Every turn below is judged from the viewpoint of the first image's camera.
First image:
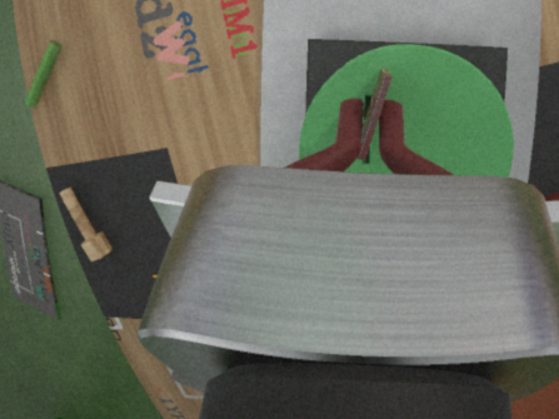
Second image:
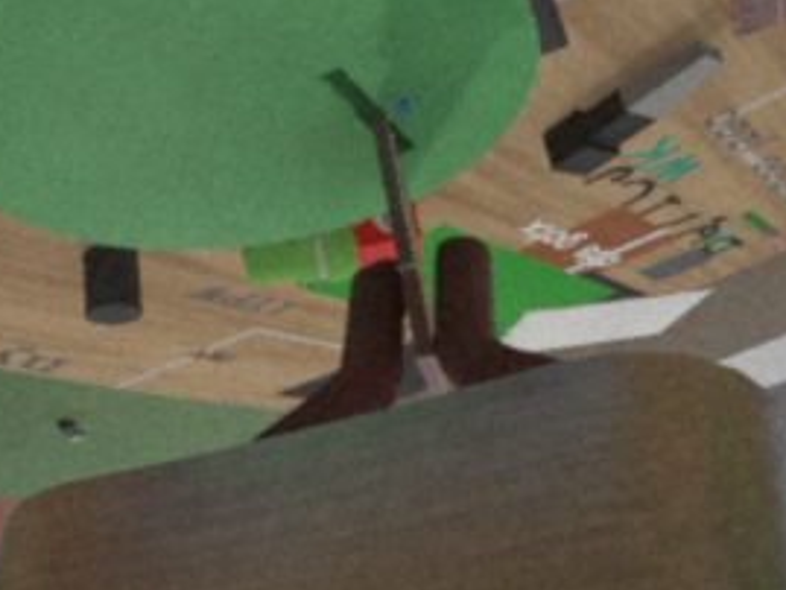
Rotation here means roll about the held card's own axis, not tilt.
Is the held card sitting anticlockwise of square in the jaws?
No
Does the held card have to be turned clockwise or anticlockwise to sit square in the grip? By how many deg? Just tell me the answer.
15 deg anticlockwise
